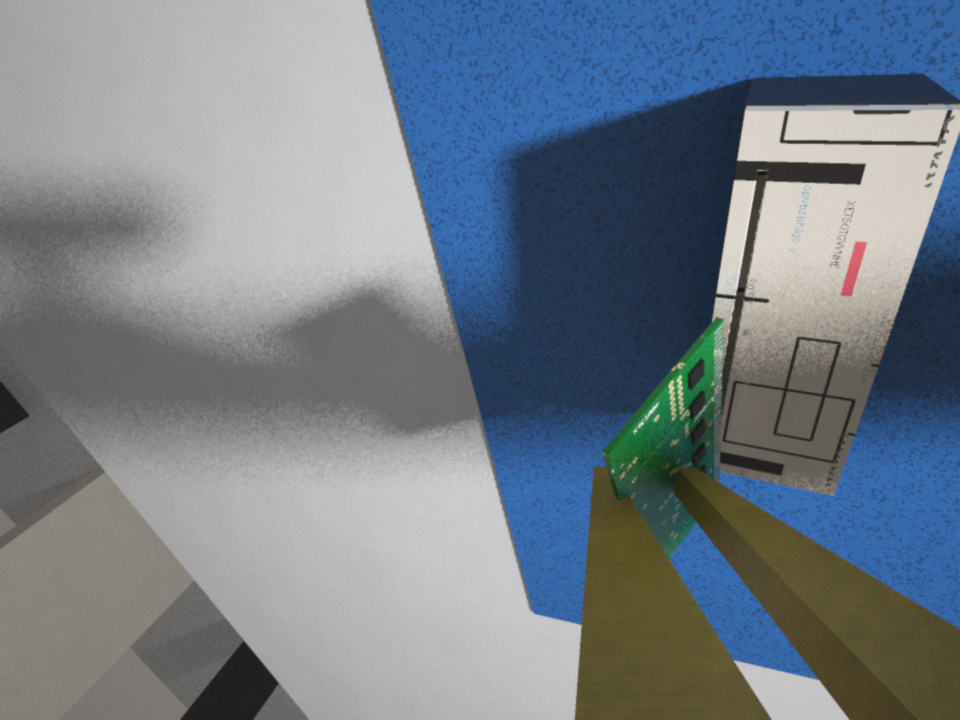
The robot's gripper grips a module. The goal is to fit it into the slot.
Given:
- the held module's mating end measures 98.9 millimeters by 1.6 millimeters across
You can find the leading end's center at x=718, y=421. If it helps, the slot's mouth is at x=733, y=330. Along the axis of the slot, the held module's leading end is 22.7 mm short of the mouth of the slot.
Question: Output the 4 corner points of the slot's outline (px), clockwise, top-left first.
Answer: x=756, y=177, x=766, y=178, x=716, y=446, x=709, y=445

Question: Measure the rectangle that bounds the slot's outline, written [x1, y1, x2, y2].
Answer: [709, 177, 766, 446]

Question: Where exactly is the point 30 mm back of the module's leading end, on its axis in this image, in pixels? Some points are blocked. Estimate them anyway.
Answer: x=661, y=494

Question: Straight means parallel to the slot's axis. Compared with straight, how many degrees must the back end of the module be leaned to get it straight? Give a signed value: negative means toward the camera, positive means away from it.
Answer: -24°

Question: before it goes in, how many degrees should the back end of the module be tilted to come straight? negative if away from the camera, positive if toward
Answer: +24°

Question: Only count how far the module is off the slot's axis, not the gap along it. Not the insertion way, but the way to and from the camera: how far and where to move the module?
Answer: 20.0 mm closer to the camera

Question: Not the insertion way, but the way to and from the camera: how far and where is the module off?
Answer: 20.0 mm too far from the camera

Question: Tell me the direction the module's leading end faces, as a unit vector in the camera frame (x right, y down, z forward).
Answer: [0.68, -0.68, 0.28]

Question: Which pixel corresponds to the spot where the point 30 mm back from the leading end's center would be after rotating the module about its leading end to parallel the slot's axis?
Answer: x=709, y=487

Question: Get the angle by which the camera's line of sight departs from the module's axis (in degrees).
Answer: 64°

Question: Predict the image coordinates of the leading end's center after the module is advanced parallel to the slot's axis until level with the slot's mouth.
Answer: x=724, y=381

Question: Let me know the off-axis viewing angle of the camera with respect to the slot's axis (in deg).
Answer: 28°
